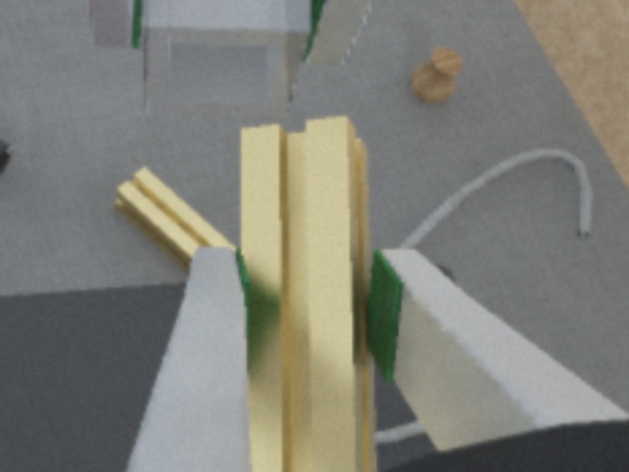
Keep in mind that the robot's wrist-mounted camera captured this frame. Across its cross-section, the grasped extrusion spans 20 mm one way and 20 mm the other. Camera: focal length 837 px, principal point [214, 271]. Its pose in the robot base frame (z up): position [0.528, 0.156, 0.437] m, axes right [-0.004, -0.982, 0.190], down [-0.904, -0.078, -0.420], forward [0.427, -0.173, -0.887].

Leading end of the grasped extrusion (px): [306, 139]
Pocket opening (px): [221, 75]
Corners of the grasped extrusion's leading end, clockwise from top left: [240, 129], [346, 115], [366, 149], [271, 160]
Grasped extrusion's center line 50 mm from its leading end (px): [310, 400]
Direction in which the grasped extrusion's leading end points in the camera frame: [0.00, -0.98, 0.18]
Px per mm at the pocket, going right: 5.2
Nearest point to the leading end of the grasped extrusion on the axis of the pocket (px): [221, 125]
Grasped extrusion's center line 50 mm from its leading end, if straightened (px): [315, 395]
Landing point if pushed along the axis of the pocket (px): [304, 91]
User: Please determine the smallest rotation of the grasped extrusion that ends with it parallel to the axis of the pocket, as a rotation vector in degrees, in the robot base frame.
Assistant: [0, 9, -2]
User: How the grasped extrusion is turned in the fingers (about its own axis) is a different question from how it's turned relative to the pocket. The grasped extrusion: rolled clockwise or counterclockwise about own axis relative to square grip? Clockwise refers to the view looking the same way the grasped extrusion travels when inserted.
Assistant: Counterclockwise
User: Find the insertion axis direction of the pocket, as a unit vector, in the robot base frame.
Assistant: [0.99, 0.01, 0.10]
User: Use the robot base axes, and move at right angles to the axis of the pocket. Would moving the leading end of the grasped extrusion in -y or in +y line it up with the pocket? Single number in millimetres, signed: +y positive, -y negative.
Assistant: +17
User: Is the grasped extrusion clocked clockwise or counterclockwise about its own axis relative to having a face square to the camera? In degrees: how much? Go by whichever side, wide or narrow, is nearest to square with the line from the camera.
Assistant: Counterclockwise, 14°
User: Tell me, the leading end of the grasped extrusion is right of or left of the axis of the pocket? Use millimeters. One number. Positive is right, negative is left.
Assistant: +16
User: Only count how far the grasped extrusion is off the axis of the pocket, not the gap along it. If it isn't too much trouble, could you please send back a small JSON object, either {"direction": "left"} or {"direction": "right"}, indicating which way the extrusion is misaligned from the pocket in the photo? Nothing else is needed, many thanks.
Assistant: {"direction": "right"}
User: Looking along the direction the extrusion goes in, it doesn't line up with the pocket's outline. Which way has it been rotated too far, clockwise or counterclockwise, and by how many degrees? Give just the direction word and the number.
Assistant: counterclockwise 24
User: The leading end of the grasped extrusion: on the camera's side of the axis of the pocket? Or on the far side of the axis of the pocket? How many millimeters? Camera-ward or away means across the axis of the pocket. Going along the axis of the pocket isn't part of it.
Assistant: Far side, 6 mm
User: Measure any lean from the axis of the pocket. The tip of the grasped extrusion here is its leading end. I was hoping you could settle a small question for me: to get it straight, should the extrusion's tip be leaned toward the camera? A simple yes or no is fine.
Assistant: No
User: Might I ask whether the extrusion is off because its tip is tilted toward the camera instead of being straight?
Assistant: Yes
